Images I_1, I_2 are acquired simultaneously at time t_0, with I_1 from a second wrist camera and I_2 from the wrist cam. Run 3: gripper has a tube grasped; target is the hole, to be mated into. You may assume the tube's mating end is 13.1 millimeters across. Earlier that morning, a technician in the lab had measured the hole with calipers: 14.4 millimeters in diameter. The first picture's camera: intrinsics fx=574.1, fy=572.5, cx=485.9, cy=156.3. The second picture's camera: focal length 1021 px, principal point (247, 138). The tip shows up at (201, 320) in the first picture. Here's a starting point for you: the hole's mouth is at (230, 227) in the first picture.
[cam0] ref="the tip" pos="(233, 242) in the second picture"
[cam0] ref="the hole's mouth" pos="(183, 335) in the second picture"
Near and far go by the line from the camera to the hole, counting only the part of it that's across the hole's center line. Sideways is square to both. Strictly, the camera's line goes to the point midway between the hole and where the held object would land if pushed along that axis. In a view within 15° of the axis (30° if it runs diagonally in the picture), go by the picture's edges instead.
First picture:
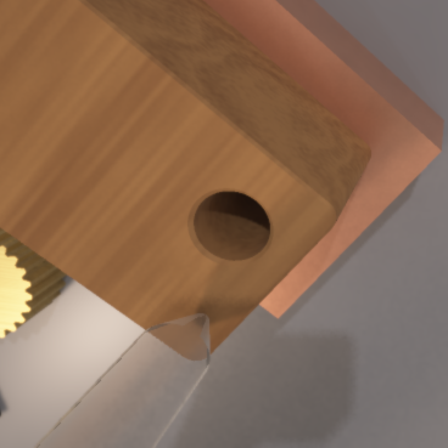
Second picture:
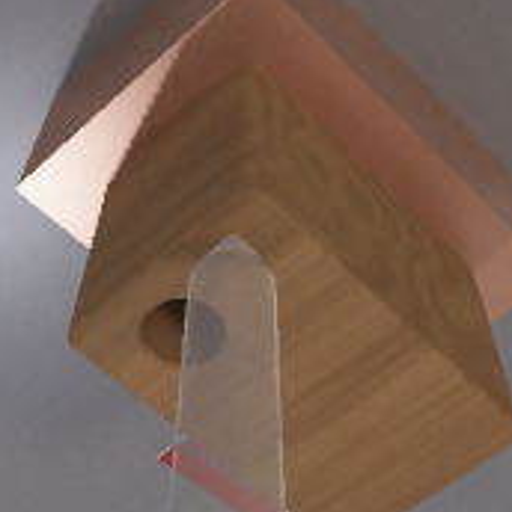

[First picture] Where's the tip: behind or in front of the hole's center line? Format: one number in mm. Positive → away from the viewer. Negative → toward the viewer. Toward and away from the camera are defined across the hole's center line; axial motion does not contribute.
19.6
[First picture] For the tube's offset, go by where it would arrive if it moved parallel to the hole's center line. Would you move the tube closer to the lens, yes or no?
Yes
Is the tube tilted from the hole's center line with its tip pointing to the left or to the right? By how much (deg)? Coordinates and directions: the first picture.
Right, 0.2°
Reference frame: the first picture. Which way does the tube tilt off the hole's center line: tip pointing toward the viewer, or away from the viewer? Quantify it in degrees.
Toward, 0.8°
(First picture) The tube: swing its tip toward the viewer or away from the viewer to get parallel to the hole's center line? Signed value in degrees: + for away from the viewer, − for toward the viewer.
0.8
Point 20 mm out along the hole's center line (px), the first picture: (183, 275)
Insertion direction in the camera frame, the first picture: [-0.05, -0.26, 0.97]
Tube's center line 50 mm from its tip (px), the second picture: (227, 476)
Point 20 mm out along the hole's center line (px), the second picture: (174, 418)
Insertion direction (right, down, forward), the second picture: [0.01, -0.47, 0.88]
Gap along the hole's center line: 0.2 mm
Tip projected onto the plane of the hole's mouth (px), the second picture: (233, 241)
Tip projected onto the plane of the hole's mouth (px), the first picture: (201, 319)
